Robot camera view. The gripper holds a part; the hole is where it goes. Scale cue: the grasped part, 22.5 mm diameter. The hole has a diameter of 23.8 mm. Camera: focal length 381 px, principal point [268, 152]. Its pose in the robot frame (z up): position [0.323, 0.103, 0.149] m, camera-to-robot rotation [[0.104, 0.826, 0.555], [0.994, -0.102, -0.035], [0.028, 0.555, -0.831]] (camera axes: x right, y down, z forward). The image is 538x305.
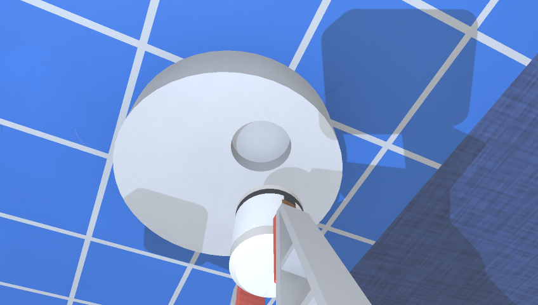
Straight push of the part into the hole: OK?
Not yet. Tilt the part's rear end 8° away from the viewer, pivoting on its leading end. Move the part 2.4 mm to the left and 6.0 mm toward the viewer. Then push it straight in.
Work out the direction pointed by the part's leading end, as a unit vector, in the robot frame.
[0.14, 0.01, -0.99]
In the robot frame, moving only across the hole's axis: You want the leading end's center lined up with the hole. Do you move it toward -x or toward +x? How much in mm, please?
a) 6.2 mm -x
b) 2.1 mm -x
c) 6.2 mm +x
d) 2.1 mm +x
a
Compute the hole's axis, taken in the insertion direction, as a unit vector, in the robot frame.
[0.00, 0.00, -1.00]
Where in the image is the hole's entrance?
[261, 147]
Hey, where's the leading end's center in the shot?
[269, 210]
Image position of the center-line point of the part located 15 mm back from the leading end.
[269, 239]
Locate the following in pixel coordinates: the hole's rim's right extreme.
[291, 146]
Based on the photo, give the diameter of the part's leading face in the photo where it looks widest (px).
55
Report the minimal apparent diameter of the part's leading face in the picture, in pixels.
45
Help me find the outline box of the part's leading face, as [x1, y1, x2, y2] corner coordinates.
[242, 187, 297, 232]
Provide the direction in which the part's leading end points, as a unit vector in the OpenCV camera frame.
[0.00, -0.43, 0.90]
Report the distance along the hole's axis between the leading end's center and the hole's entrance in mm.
30.2 mm
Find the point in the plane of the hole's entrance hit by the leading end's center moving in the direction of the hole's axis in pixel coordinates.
[267, 159]
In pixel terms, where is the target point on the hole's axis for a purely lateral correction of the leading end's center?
[262, 197]
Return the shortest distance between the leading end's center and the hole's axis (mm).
6.4
